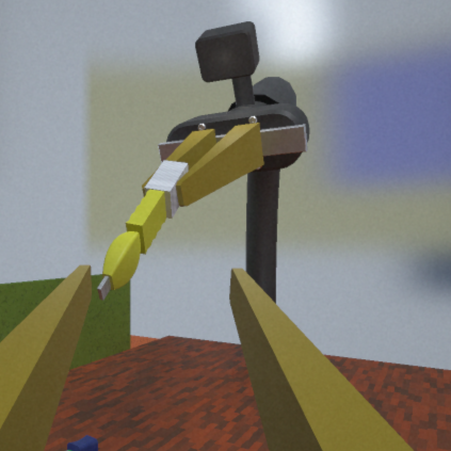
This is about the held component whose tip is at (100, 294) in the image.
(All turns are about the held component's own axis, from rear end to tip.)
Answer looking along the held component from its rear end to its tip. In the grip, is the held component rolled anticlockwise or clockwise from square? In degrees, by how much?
13° anticlockwise
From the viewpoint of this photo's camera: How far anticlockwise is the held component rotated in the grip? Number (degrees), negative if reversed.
-13
